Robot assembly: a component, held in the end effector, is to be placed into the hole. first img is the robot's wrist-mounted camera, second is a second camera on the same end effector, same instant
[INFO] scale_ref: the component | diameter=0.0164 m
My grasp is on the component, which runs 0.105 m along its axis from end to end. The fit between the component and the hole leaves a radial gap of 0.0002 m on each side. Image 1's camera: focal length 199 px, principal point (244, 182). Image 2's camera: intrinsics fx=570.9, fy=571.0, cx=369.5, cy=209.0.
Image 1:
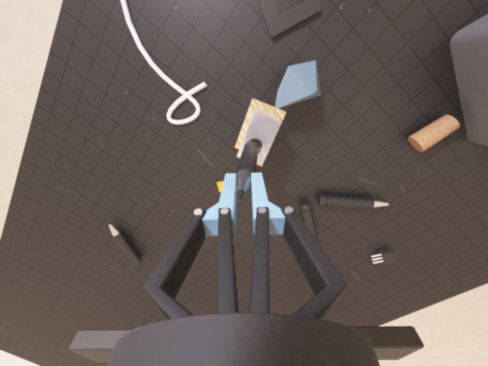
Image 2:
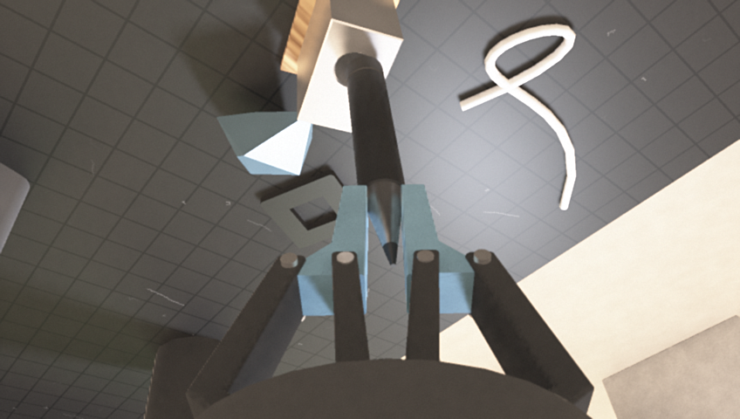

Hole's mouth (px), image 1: (255, 146)
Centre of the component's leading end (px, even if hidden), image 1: (251, 148)
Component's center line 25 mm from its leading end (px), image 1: (249, 155)
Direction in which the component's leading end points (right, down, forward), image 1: [0.10, -0.46, 0.88]
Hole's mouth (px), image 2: (353, 70)
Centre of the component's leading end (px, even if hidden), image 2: (364, 71)
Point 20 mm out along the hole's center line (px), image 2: (357, 97)
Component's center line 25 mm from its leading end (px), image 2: (369, 106)
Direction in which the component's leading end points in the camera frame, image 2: [-0.09, -0.73, 0.68]
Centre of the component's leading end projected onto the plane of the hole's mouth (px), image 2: (363, 67)
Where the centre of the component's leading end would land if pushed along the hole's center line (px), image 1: (251, 147)

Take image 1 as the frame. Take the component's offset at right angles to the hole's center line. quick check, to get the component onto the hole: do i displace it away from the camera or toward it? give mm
toward the camera, 2.1 mm

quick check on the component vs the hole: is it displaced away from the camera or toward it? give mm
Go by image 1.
away from the camera, 2.1 mm

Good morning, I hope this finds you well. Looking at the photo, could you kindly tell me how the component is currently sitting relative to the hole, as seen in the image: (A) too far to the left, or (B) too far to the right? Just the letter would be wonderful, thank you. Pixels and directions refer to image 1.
A
